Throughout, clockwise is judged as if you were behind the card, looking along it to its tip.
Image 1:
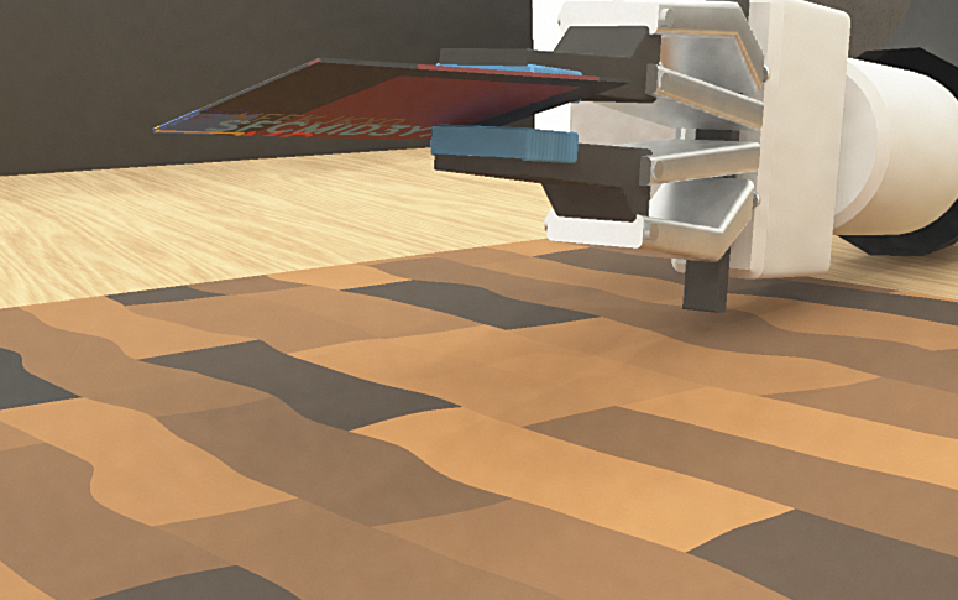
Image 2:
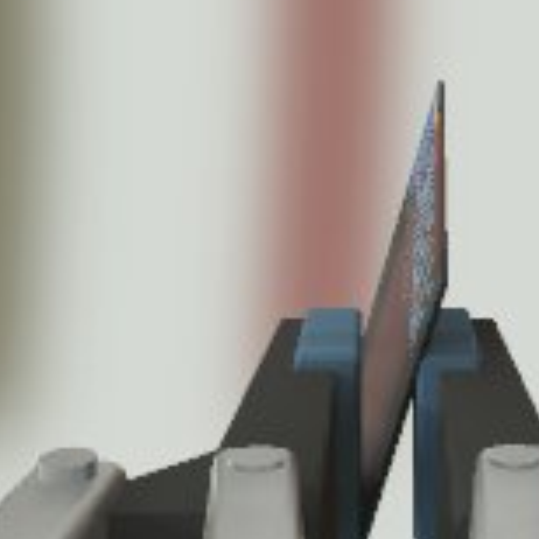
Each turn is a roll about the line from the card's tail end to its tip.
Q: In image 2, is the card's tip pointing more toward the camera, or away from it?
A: Away
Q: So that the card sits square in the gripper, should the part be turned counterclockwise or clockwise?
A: Counterclockwise
